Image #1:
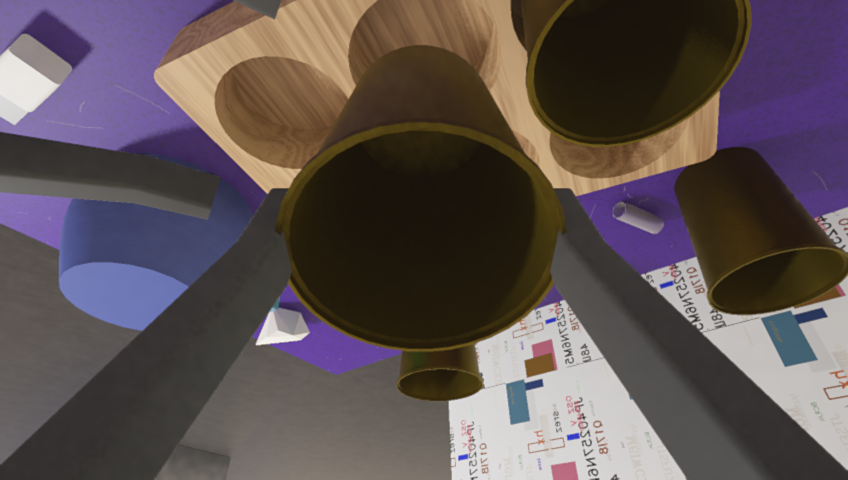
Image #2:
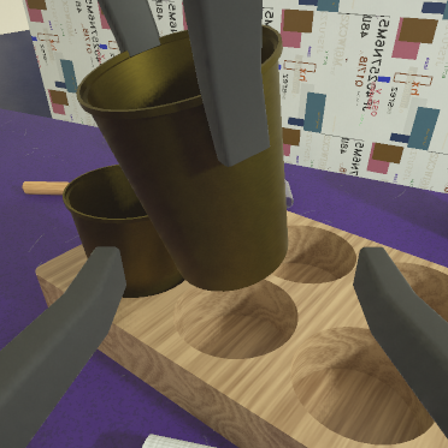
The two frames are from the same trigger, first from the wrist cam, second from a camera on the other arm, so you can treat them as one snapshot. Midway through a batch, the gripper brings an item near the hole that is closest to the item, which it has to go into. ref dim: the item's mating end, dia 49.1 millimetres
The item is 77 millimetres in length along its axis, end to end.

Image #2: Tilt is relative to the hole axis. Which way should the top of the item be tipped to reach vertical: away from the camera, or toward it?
away

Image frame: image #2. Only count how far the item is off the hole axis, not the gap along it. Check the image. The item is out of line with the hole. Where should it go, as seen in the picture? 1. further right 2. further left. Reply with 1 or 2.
1

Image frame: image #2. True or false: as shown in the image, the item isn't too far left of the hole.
False

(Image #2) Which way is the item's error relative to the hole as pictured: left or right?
Left

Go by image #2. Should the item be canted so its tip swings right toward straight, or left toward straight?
Left

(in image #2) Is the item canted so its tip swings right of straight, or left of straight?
Right

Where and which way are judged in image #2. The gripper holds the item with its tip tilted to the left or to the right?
The tip is tilted to the right.

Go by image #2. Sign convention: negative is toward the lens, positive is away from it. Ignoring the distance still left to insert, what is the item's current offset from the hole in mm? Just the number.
-3.3

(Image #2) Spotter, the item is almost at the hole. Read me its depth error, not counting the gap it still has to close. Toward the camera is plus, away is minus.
+3.3 mm

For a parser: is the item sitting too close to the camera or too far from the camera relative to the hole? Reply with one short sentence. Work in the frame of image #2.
It is too close to the camera.
